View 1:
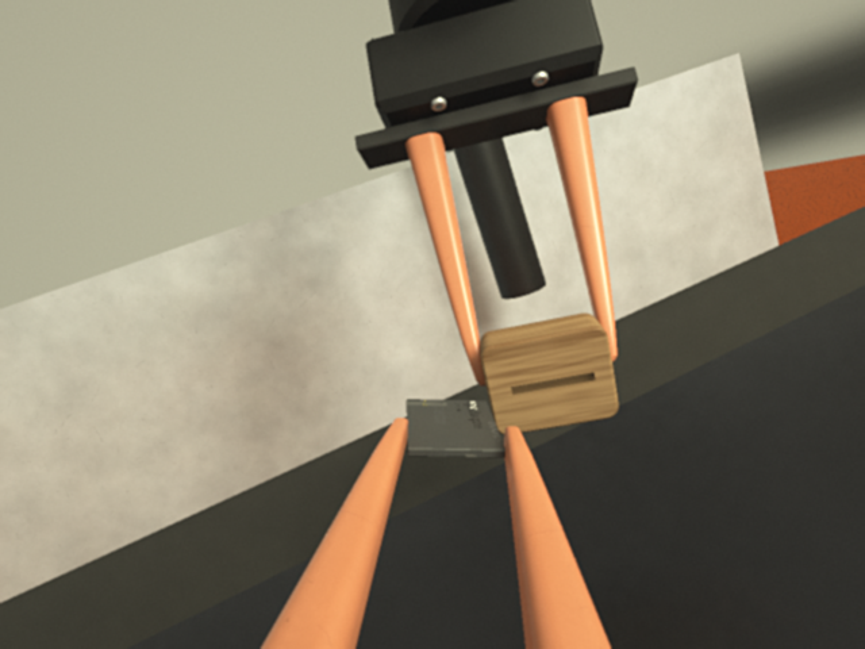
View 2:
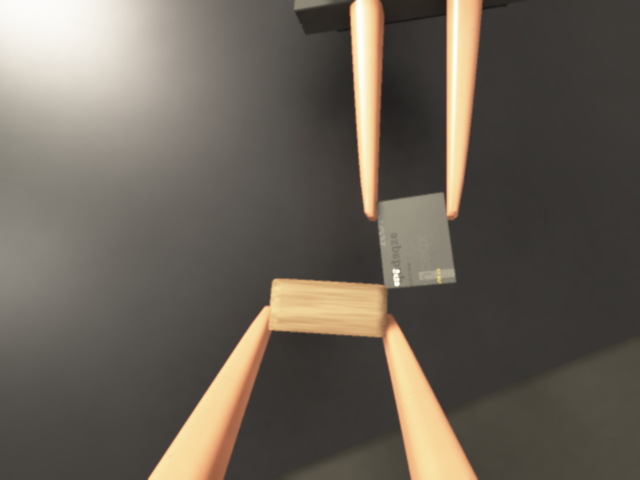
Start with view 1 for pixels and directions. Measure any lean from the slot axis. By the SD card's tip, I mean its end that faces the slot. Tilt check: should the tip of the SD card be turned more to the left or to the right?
right

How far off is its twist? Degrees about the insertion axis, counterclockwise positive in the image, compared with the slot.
-16

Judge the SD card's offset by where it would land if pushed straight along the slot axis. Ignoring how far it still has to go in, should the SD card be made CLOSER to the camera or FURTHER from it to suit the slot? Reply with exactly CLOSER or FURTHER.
CLOSER

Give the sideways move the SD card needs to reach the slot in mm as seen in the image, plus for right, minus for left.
+32.0 mm

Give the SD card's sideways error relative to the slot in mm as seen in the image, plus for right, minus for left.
-32.0 mm

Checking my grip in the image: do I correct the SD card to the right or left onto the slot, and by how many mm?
Right, 32.0 mm
